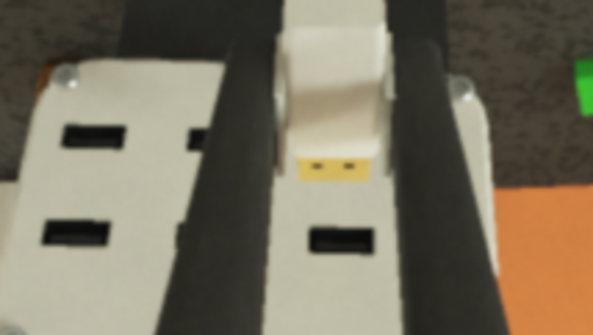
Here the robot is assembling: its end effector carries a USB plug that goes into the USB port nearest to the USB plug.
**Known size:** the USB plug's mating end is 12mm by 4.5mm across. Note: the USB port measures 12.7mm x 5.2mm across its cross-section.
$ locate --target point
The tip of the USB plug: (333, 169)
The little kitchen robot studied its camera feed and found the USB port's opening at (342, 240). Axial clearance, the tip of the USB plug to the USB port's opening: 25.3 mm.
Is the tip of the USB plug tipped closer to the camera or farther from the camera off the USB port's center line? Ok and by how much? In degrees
closer, 3 degrees

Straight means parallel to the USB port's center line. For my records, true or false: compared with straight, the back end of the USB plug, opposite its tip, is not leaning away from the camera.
False

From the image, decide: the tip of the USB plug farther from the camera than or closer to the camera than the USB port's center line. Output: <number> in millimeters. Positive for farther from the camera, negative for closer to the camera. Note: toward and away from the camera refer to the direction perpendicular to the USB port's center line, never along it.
3.2

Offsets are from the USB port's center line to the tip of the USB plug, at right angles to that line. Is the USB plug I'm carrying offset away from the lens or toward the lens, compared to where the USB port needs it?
It's offset away from the lens.

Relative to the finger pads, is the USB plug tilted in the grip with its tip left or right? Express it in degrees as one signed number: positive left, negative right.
0
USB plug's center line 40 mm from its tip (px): (334, 42)
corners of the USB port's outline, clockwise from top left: (308, 225), (376, 227), (376, 255), (307, 253)
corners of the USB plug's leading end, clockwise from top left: (298, 156), (368, 156), (368, 181), (297, 181)
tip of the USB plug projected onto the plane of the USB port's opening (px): (331, 222)
